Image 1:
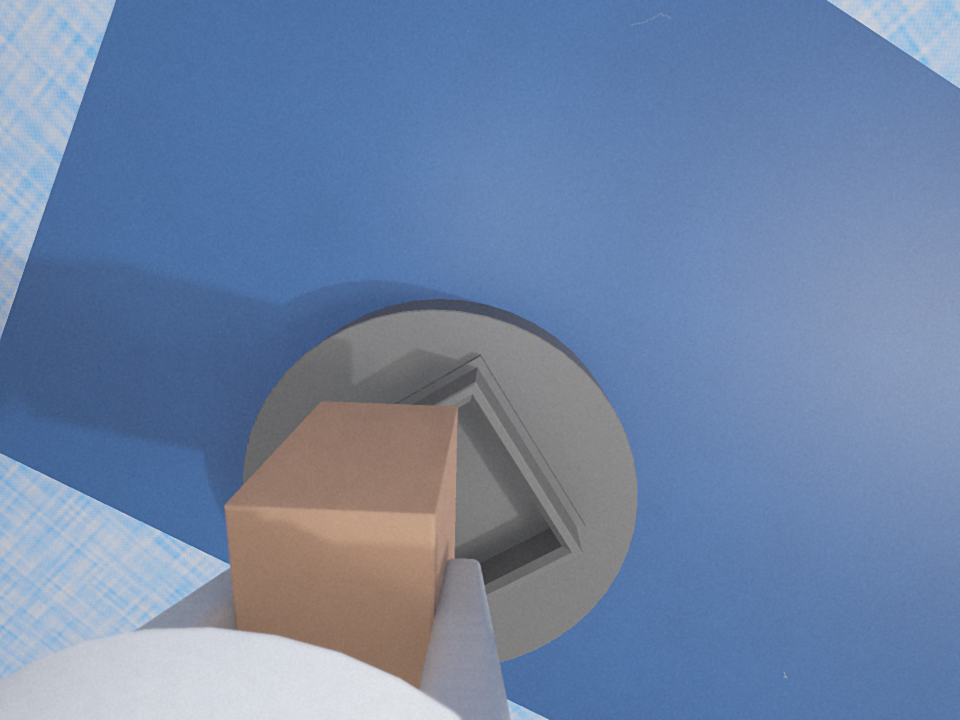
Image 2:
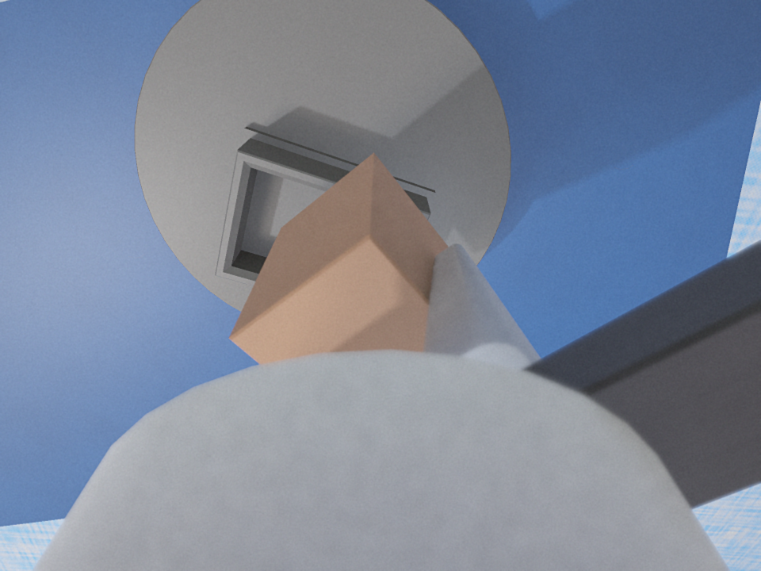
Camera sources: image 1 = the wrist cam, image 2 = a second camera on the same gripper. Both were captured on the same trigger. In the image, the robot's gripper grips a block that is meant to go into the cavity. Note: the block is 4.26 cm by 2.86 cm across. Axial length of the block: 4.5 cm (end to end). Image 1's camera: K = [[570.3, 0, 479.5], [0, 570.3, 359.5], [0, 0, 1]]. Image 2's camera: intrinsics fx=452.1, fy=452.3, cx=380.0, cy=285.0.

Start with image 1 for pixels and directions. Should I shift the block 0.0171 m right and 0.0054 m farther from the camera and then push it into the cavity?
Not yet. Turn the block 33° counterclockwise, as seen from its tail end. Then make that move, and slide it straight in.

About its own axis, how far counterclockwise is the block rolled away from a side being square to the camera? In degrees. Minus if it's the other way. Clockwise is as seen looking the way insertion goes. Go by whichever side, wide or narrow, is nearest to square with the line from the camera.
19
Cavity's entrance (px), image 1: (464, 507)
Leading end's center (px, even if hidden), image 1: (390, 495)
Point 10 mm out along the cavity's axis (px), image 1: (461, 530)
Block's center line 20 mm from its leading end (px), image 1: (371, 547)
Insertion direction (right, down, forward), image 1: [0.03, -0.25, 0.97]
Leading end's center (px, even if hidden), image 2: (382, 255)
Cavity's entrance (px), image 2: (318, 246)
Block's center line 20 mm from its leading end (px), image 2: (383, 298)
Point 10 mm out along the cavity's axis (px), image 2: (313, 263)
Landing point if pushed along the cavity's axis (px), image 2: (382, 236)
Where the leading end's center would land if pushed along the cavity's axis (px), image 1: (399, 472)
